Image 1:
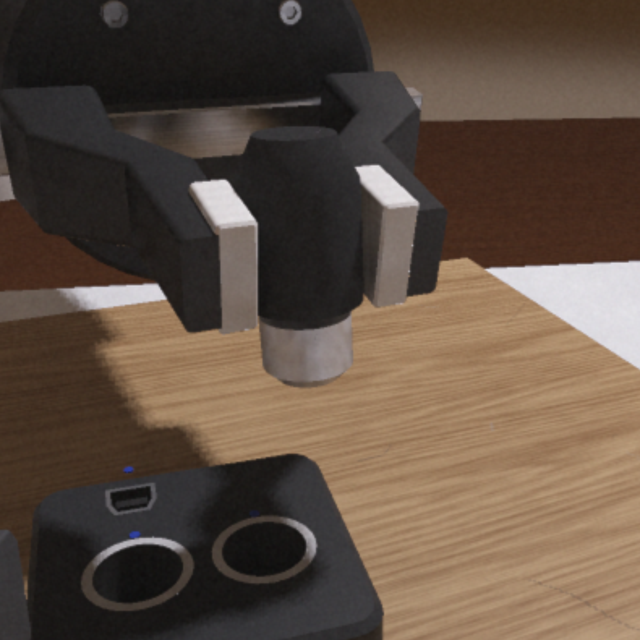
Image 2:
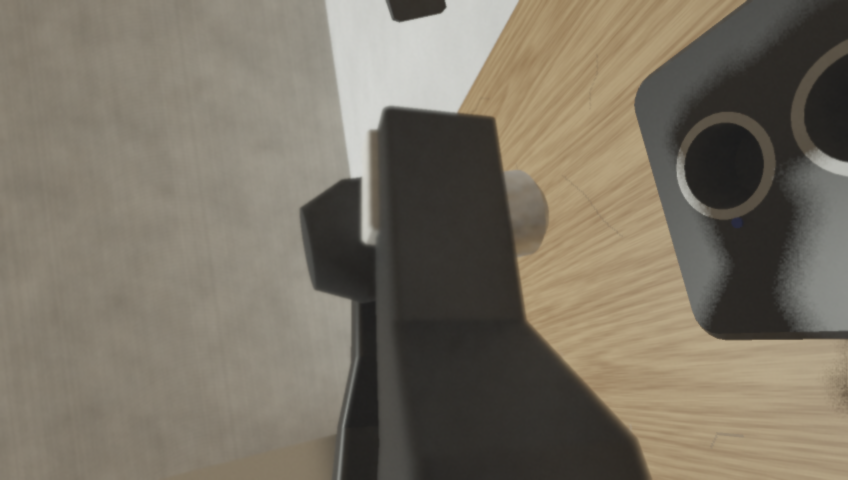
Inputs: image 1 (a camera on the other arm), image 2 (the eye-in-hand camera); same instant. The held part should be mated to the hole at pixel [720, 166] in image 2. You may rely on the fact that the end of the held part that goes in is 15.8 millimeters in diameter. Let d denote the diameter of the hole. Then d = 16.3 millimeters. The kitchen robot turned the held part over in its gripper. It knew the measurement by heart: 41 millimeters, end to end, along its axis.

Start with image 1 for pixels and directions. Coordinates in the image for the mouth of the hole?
[264, 548]

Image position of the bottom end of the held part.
[308, 373]

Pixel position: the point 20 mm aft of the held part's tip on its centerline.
[302, 264]

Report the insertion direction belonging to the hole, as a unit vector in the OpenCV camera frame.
[-0.02, 0.88, 0.48]

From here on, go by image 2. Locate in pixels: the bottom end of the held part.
[531, 211]

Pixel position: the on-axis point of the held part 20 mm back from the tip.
[431, 227]

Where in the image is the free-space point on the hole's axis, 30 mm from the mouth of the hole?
[586, 181]

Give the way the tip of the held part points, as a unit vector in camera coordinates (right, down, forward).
[0.93, -0.16, 0.32]

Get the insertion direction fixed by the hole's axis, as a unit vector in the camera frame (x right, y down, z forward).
[0.95, -0.13, 0.30]

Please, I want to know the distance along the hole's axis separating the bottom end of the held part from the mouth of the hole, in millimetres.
35.5

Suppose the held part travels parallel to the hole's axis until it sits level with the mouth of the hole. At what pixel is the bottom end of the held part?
[680, 191]

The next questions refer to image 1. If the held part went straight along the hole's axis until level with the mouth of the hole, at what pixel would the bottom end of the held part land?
[313, 533]

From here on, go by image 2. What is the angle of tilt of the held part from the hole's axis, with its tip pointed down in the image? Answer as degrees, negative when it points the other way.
-1.9

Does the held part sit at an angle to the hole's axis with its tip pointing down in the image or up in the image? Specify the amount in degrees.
1.9 deg up

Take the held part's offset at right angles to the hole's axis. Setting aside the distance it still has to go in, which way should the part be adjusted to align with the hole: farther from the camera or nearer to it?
Nearer

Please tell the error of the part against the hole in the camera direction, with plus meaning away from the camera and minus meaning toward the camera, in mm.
+9.5 mm

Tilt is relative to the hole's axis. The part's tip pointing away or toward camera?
away

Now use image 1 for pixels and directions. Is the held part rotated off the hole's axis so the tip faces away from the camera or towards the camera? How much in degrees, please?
2.0 deg towards

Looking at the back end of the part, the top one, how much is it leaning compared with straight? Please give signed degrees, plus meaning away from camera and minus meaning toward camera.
+2.0°
